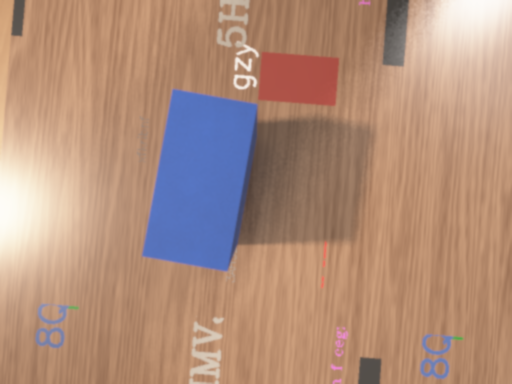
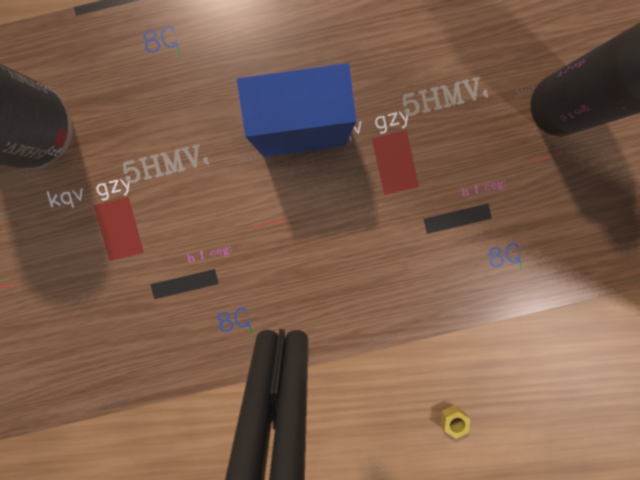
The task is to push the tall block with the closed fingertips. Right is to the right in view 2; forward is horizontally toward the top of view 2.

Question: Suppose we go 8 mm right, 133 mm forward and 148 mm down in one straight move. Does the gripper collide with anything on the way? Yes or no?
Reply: Yes
